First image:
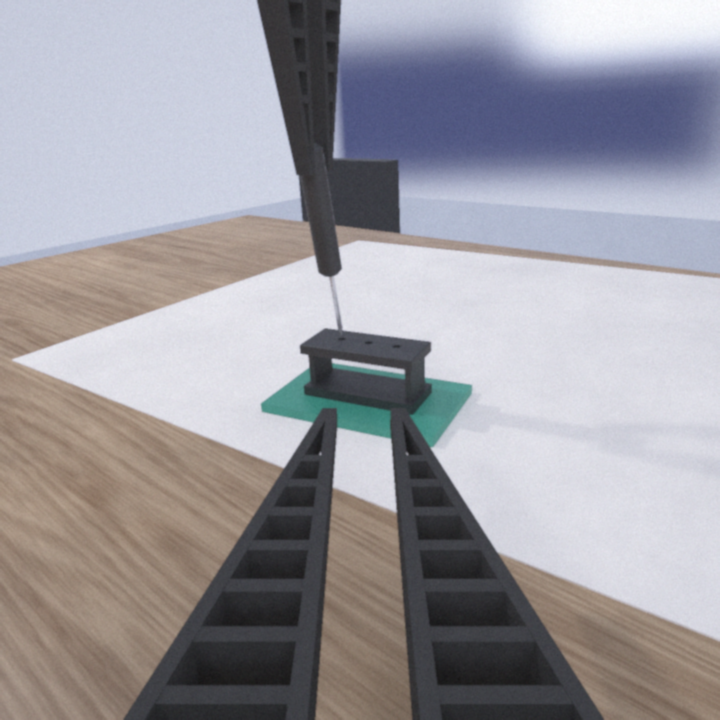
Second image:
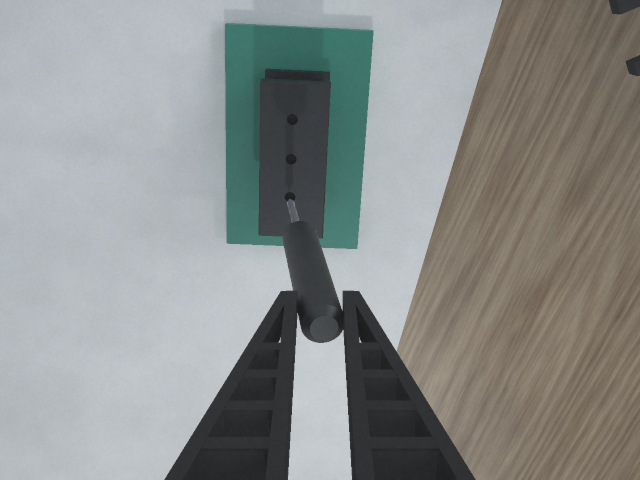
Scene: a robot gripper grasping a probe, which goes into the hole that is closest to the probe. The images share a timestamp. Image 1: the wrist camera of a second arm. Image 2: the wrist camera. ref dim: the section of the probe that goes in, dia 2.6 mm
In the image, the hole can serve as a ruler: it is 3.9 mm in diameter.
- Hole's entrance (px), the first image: (341,339)
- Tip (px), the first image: (341,334)
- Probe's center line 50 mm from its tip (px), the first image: (323,233)
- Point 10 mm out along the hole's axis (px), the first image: (340,319)
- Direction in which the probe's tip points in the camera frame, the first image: [0.14, 0.86, 0.49]
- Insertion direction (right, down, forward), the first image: [0.05, 0.92, 0.40]
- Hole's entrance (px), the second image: (289,197)
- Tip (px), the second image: (289,199)
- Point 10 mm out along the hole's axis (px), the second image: (288,206)
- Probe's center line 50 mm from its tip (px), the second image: (306,260)
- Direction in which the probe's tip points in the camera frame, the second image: [-0.14, -0.42, 0.90]
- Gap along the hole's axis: 2 mm
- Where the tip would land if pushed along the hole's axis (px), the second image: (289,197)
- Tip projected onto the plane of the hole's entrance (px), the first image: (341,339)
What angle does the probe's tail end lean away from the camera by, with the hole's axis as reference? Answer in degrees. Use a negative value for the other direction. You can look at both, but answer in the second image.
0.8
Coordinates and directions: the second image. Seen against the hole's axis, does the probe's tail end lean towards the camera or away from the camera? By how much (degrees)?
Away, 0.8 deg
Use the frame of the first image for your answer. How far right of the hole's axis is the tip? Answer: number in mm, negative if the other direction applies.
0
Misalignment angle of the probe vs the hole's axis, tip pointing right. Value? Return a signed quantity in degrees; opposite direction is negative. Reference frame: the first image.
5.3
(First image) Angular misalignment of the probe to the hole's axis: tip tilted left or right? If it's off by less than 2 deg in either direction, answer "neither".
Right
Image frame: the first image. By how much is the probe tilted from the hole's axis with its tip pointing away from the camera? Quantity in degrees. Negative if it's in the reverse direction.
6.2
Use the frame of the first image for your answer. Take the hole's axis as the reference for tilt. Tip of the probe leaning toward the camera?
No
